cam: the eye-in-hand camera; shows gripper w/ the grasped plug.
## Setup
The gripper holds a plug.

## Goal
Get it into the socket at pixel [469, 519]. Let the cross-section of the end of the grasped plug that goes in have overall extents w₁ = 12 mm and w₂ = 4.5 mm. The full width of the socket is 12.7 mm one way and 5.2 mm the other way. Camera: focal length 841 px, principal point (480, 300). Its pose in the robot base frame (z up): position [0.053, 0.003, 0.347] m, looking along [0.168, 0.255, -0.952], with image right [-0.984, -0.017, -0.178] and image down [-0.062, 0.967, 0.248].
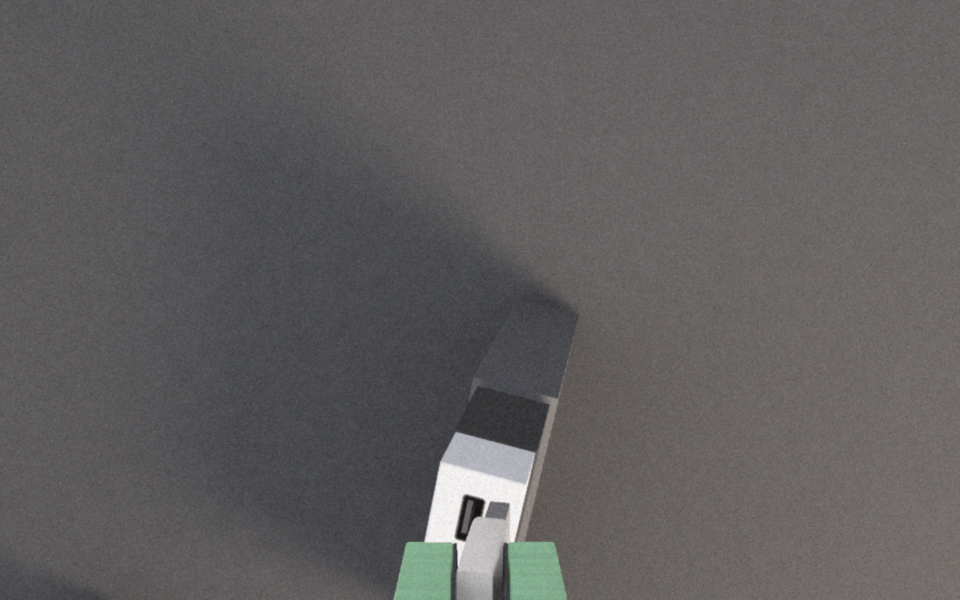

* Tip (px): (499, 526)
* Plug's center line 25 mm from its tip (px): (479, 595)
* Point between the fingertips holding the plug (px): (480, 577)
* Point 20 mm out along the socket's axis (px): (453, 561)
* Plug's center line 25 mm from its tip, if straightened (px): (478, 595)
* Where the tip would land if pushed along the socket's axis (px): (520, 461)

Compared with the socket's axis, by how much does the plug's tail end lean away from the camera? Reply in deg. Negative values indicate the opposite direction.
0

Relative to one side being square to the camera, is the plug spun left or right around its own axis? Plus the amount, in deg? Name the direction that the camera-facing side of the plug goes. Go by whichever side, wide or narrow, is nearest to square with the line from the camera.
Left, 14°

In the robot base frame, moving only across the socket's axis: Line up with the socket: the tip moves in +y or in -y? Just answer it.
+y

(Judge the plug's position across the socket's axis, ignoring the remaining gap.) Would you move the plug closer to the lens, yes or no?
No

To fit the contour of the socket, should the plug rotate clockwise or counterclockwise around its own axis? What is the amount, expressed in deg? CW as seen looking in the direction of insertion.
Clockwise, 11°

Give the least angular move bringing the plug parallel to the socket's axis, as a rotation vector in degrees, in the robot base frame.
[0, 0, 0]

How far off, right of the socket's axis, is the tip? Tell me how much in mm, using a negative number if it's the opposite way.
7

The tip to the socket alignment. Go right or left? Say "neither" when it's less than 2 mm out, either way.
Left

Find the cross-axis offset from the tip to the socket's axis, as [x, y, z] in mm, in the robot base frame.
[12.5, 17.5, 0.0]
